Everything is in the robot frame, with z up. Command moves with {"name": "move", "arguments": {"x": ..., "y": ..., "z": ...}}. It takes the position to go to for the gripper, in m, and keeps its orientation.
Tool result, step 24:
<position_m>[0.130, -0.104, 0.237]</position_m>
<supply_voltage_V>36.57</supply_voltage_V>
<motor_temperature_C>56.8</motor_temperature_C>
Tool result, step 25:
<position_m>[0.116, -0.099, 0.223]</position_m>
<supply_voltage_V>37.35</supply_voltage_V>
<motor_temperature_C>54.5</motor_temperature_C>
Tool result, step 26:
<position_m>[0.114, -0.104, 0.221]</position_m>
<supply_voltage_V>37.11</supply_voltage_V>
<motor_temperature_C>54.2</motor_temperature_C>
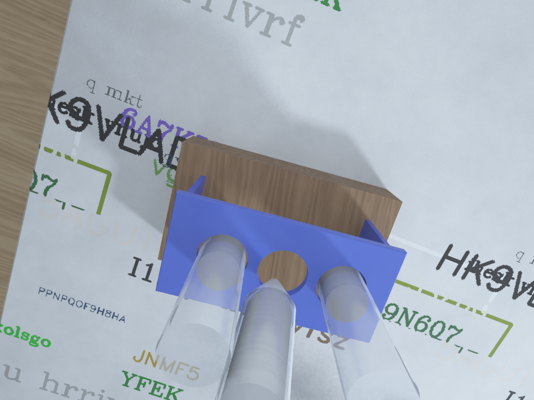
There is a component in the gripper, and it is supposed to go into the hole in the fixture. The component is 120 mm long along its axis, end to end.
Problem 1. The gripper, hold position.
{"name": "move", "arguments": {"x": 0.114, "y": -0.104, "z": 0.221}}
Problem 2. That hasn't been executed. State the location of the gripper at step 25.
[0.116, -0.099, 0.223]
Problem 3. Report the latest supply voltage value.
37.11 V
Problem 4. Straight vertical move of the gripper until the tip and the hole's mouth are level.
{"name": "move", "arguments": {"x": 0.114, "y": -0.104, "z": 0.218}}
